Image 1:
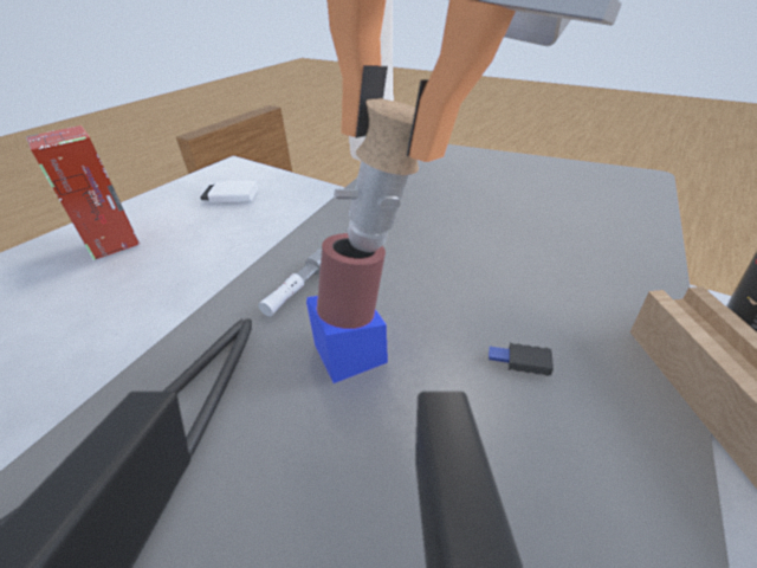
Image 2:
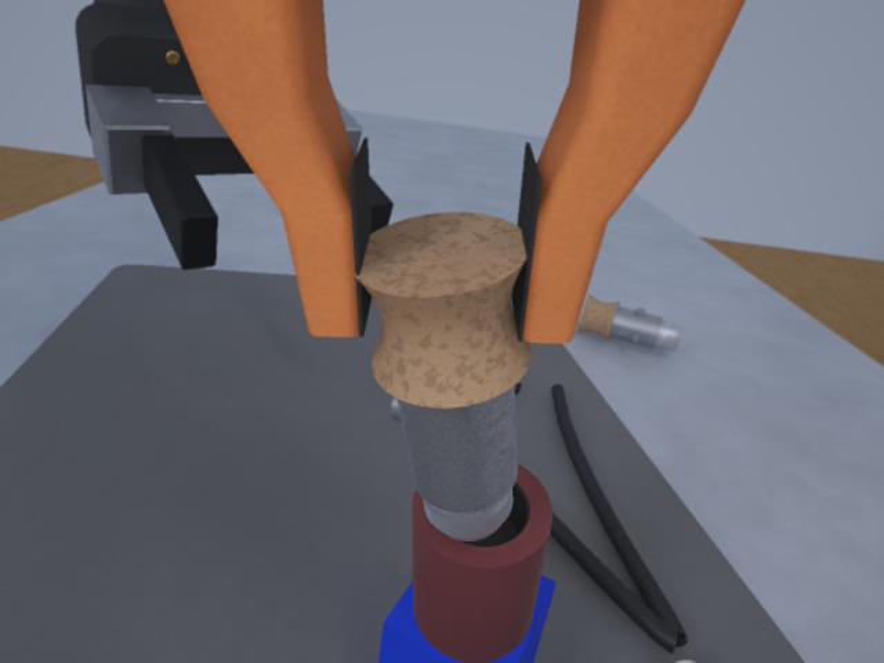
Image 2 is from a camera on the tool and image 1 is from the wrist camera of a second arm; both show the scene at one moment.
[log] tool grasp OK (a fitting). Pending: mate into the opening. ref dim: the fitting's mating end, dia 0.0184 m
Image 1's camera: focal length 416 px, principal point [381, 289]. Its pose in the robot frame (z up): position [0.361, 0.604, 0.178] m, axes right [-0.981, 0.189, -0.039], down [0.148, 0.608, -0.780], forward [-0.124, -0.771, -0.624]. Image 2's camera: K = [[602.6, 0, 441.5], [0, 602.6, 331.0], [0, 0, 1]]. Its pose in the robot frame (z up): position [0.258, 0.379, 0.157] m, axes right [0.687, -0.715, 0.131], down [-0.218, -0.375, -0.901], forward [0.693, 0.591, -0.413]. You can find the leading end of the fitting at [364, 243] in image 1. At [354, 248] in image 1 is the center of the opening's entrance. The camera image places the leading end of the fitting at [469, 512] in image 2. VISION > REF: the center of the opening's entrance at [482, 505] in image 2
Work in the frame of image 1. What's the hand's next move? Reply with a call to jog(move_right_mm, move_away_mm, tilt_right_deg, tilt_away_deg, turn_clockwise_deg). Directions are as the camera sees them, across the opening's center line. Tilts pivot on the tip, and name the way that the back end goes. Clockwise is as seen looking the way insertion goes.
jog(-4.7, -1.6, -6, 4, 0)
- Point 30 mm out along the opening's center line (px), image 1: [362, 187]
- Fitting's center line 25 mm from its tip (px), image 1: [377, 196]
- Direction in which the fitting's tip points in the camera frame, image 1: [-0.25, 0.76, 0.59]
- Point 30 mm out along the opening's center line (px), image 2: [492, 402]
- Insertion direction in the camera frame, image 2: [-0.03, 0.82, 0.58]
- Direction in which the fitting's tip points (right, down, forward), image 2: [0.10, 0.82, 0.57]
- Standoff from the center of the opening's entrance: 2.6 mm
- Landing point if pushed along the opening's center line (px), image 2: [468, 520]
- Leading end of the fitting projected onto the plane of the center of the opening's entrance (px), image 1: [364, 247]
